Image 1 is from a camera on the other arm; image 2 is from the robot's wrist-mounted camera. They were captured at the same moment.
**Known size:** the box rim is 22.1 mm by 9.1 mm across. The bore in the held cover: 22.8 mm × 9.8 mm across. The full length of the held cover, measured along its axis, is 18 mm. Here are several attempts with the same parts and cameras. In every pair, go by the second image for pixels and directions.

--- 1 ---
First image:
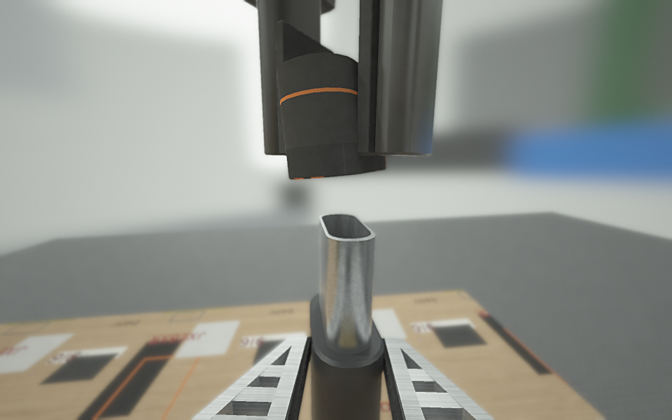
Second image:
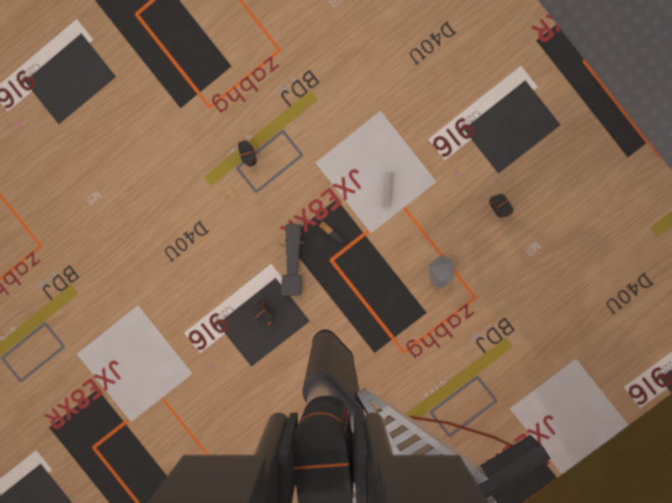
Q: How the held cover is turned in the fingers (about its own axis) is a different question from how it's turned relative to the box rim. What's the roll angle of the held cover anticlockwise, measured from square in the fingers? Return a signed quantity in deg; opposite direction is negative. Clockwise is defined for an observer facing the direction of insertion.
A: +7
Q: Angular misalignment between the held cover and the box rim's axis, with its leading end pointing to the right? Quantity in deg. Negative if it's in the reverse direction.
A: +6
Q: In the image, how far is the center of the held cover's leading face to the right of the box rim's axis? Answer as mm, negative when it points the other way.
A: -1.3
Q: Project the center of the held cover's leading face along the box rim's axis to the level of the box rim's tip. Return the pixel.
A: (329, 425)

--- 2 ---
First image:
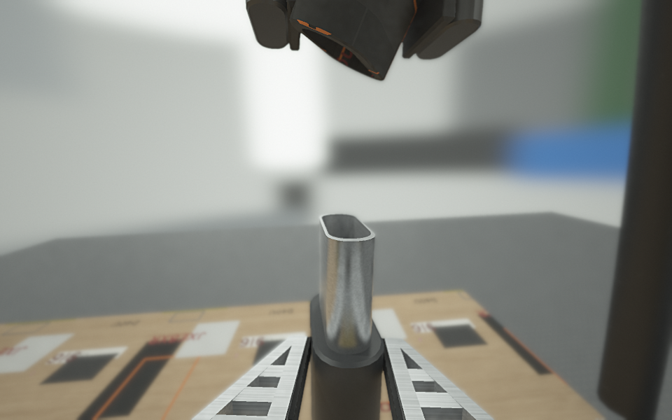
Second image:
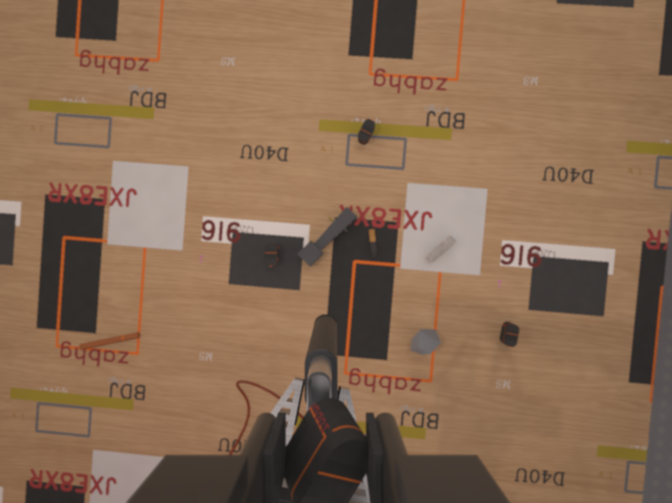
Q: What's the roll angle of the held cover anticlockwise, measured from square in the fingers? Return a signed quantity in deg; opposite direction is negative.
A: -33
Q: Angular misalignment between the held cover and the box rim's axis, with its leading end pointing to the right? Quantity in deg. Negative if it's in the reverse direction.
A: -23
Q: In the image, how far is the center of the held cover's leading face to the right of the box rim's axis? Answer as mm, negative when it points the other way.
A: -0.3
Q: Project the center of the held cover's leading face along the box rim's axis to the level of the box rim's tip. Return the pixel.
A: (318, 396)

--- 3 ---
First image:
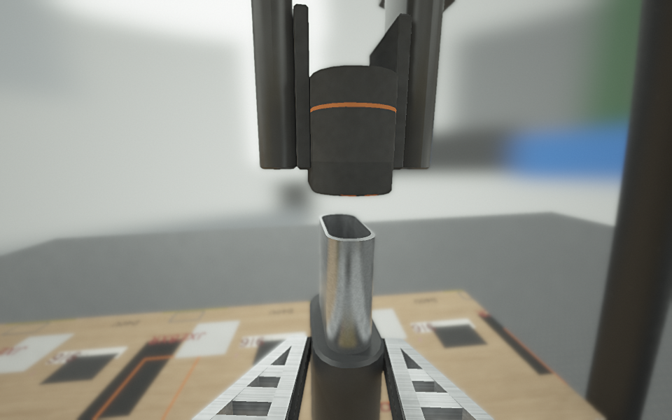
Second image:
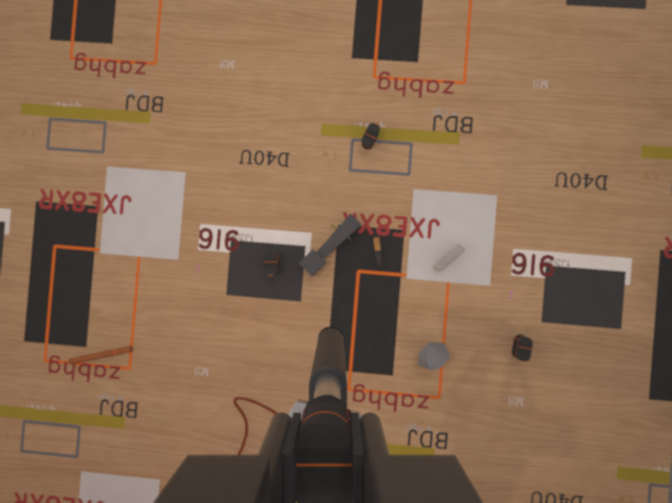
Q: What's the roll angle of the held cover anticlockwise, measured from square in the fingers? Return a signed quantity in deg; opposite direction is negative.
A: 0
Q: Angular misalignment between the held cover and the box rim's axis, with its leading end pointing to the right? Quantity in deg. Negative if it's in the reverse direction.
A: 0
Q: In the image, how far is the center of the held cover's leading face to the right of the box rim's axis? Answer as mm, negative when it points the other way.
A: 0.0
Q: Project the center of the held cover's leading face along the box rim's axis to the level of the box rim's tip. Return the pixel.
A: (326, 429)
